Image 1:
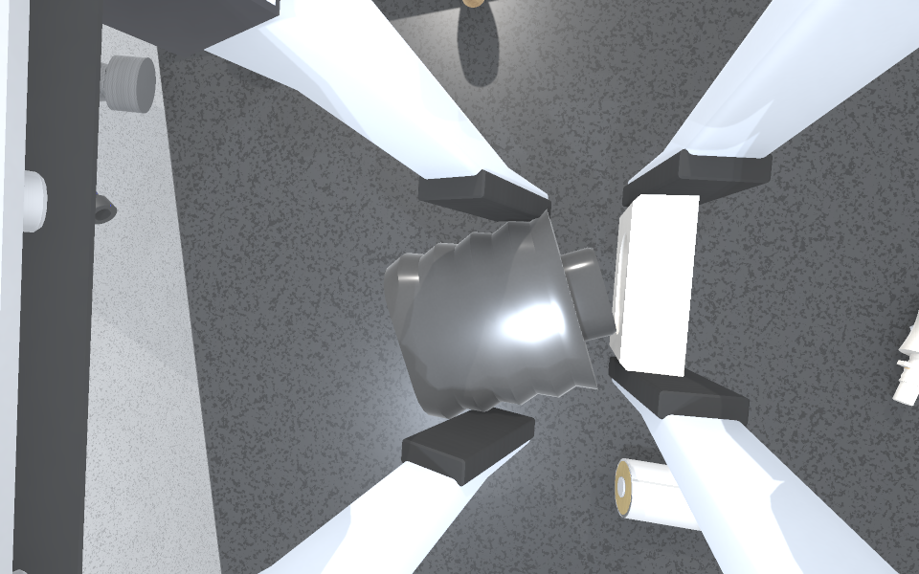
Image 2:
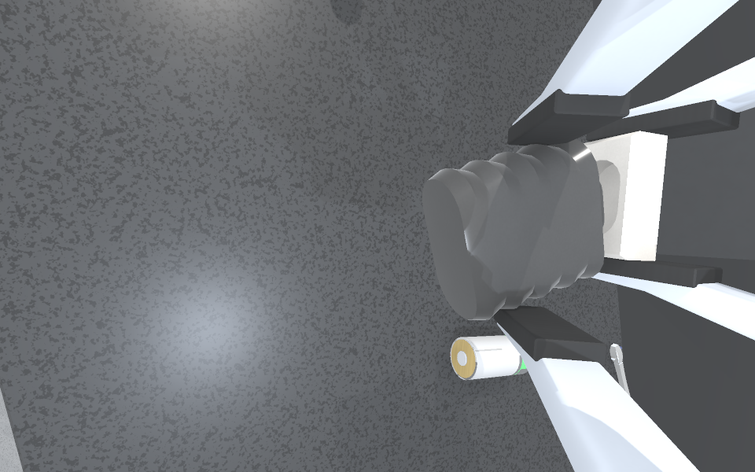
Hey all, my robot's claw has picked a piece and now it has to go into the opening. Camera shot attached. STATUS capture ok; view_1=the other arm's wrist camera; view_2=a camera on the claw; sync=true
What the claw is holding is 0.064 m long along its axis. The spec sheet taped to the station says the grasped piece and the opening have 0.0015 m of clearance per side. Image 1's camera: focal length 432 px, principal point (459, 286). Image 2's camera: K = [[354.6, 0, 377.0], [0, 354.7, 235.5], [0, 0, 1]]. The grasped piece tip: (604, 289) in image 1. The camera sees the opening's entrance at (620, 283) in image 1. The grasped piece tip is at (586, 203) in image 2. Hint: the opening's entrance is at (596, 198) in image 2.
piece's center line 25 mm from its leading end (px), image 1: (525, 310)
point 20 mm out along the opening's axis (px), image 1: (554, 279)
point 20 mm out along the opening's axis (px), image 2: (556, 194)
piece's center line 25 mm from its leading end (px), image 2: (535, 220)
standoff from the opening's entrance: 4.6 mm
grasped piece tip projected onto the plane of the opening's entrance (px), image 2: (594, 204)
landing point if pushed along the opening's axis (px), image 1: (620, 291)
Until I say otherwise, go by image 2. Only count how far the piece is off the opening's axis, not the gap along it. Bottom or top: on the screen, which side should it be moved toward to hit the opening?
top
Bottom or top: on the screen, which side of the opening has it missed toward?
bottom
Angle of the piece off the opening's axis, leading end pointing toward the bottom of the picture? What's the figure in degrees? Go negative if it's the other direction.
-19.6
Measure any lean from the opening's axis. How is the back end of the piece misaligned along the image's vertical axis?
Tilted down
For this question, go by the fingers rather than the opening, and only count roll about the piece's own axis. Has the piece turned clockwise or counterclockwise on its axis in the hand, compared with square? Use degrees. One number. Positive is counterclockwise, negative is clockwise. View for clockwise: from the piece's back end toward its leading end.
-7.3
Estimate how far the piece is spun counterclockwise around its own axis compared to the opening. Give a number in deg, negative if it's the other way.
-7.2
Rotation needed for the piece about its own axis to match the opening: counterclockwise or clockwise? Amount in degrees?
counterclockwise, 7.2 degrees
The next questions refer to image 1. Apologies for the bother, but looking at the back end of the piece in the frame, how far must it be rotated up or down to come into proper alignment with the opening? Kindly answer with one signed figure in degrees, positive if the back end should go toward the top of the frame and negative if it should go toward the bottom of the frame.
+19.6°
